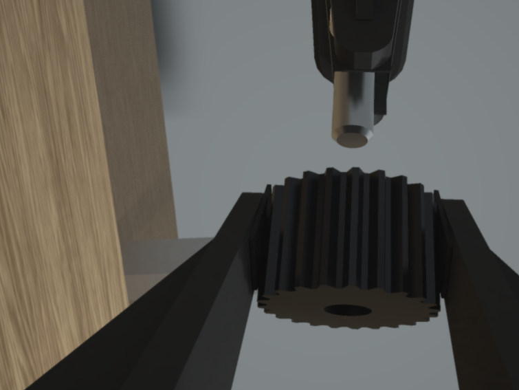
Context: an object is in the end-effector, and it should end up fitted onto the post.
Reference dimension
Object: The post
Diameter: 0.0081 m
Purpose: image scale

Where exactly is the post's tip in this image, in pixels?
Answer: [352, 140]

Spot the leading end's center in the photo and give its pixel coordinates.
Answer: [351, 206]

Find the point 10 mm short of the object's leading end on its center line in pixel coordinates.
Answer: [349, 256]

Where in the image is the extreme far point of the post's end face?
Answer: [351, 148]

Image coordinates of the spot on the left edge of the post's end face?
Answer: [336, 140]

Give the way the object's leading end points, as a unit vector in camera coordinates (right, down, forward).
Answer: [0.05, -0.91, 0.42]

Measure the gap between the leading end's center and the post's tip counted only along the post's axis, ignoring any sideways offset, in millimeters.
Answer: 12

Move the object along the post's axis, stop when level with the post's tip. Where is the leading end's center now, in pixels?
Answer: [353, 150]

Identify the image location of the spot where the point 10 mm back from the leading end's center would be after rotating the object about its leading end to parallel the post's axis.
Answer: [349, 256]

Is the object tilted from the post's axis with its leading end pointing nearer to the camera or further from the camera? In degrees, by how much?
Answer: 1° further

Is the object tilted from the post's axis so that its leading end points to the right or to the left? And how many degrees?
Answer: 0°

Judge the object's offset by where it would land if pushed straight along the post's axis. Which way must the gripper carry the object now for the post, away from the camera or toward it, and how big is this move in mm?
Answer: Toward the camera, 4 mm.

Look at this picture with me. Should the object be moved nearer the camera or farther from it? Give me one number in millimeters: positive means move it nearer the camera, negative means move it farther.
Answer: +4 mm

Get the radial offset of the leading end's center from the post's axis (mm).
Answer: 4
